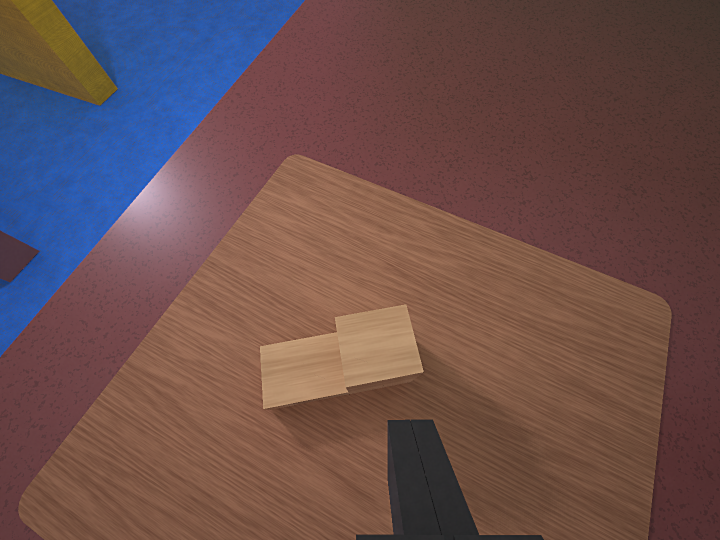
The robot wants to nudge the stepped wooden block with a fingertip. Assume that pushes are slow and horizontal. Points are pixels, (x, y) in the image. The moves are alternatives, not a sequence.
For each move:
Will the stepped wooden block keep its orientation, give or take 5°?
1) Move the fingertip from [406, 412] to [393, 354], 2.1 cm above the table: No.
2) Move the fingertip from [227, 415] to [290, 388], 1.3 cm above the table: Yes.
